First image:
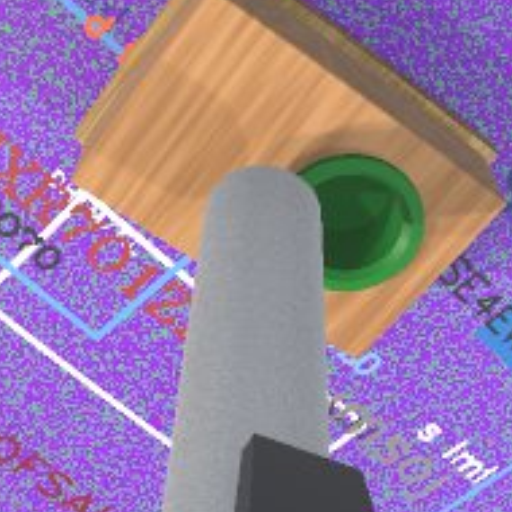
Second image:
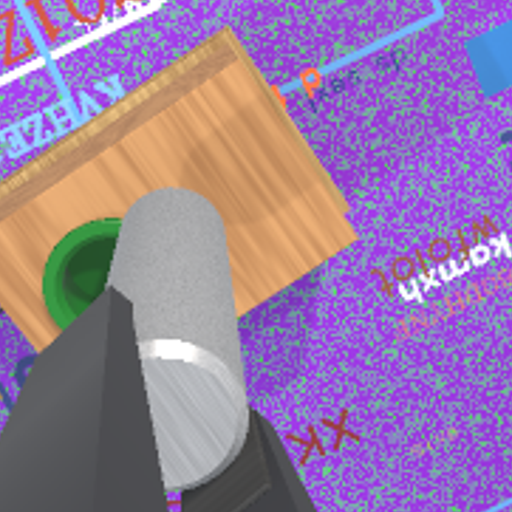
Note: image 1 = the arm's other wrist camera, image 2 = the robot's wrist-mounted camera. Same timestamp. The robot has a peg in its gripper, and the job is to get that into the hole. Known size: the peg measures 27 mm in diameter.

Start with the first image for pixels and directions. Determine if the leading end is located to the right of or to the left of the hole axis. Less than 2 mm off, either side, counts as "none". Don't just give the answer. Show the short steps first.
Leading end at (262, 211), hole at (349, 227)
Gap along the axis ≈ 8.3 mm
Pushed straight in, it lands at (262, 194)
Its miss has a component of 82.8 px to the left
Scale that way ≈ 4.11 px/mm
Offset = 82.8 / 4.11 = 20.1 mm
Answer: Left

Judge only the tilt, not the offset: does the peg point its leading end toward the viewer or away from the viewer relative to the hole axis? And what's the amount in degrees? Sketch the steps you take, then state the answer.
Leading end at (262, 211)
50 mm back along its center line: (255, 353)
If it were straight, that would be at (265, 336)
The difference has a component of 16.0 px away from the viewer
At about 4.28 px/mm, that's 16.0 / 4.28 = 3.7 mm
Its tail end leans asin(3.7 / 50) = 4° that way, so its leading end points toward the viewer
Answer: 4° toward

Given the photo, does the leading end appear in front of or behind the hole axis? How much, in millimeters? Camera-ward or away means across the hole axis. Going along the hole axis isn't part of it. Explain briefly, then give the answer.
The first image: leading end at (262, 211), hole at (349, 227)
The second image: leading end at (172, 236), hole at (112, 287)
Let g be the gap along the axis, d the offset away from the first image's camera, and s the offset to the right in the first image
s ≈ -20.1 mm
In the first image it looks -7.4 mm out along the axis: 0.49 g + 0.87 d + 0.08 s = -7.4
In the second image it looks 14.9 mm across the axis (right is positive): -0.98 d - 0.18 s = 14.9
Solving: g = 8.6 mm, d = -11.5 mm
Answer: 11.5 mm in front
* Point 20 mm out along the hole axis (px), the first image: (356, 270)
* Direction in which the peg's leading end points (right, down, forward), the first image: [0.04, -0.54, 0.84]
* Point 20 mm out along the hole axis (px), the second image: (112, 318)
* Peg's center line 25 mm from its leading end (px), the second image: (170, 266)
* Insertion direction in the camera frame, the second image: [0.00, -0.22, 0.98]
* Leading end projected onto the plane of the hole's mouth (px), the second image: (171, 226)

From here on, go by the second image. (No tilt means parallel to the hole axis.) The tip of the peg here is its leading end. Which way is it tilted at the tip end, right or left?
right

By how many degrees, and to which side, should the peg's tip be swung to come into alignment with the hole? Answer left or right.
3 degrees, left

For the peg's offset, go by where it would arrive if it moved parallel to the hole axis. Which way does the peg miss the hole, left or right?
right

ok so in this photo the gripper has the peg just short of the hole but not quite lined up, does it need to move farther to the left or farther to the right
farther to the left
